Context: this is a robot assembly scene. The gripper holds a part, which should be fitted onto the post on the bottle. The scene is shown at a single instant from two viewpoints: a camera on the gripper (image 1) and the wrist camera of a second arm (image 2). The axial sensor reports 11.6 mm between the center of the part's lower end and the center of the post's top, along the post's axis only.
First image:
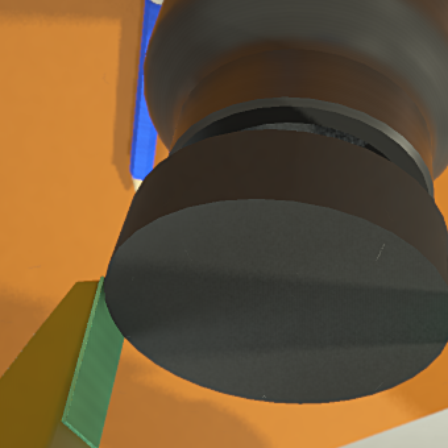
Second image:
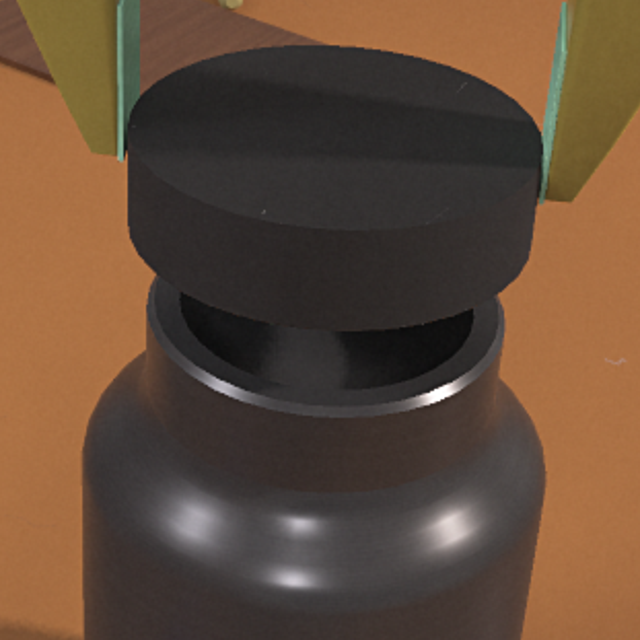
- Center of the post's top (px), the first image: (300, 205)
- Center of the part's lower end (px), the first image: (292, 251)
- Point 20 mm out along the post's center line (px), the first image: (291, 296)
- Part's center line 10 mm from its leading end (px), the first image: (285, 298)
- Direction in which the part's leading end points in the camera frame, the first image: [0.01, -0.74, 0.67]
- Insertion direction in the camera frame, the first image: [0.00, -0.78, 0.63]
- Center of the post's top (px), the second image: (327, 301)
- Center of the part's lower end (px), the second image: (330, 224)
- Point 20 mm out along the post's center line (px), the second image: (336, 176)
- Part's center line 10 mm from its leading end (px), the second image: (334, 158)
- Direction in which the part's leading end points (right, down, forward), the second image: [-0.06, 0.86, 0.50]
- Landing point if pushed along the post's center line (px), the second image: (324, 296)
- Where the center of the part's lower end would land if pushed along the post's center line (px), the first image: (297, 201)

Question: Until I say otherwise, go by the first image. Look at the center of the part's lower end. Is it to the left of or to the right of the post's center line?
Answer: Left

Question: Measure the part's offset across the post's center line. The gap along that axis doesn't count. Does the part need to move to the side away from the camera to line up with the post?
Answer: Yes

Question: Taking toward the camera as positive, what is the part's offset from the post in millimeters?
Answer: 1 mm

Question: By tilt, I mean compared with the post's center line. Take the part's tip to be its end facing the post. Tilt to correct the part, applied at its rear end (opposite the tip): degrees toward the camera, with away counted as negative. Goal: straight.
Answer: -3°

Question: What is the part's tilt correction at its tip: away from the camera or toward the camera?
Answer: The tip needs 3° toward the camera.

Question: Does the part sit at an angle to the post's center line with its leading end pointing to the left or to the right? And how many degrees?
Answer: Right, 1 degree

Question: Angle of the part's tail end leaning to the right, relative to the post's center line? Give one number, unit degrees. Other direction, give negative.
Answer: -1

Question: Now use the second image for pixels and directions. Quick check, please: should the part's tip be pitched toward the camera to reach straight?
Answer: No

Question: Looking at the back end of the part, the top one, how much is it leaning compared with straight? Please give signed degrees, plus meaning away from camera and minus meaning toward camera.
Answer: +3°

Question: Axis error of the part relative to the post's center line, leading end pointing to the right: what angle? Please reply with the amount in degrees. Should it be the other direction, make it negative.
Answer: 1

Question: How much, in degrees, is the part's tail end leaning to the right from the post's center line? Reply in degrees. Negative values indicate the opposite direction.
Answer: -1
